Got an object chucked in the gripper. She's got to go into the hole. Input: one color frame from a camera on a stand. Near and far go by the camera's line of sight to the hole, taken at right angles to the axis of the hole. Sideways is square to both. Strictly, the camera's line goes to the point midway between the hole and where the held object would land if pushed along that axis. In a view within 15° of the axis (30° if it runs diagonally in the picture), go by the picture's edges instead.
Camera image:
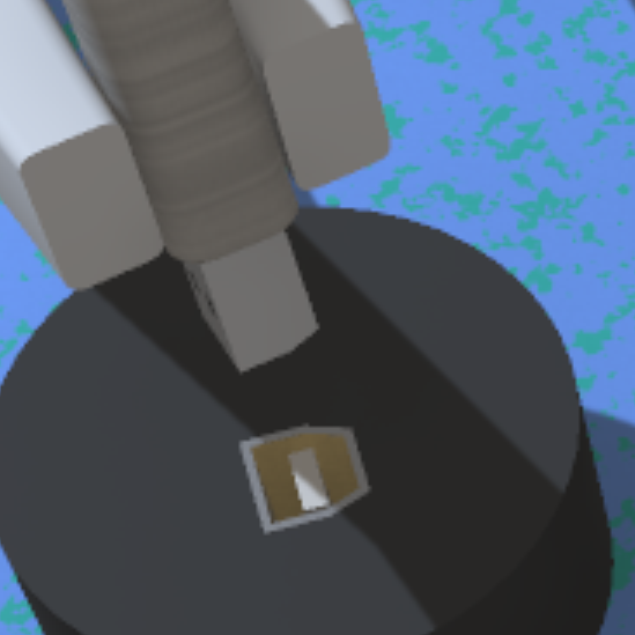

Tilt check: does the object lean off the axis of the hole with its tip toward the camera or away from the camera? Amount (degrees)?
toward, 10°
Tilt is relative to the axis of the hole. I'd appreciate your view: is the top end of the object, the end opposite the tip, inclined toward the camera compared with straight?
No
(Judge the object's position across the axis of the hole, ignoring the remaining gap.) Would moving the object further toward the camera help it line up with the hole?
No
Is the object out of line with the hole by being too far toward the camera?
Yes
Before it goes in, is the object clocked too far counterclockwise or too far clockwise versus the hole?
counterclockwise
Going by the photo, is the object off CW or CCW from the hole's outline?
It's off 12° CCW.
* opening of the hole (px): (306, 473)
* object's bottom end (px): (264, 328)
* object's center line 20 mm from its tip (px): (194, 134)
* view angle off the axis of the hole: 39°
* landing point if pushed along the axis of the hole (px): (325, 506)
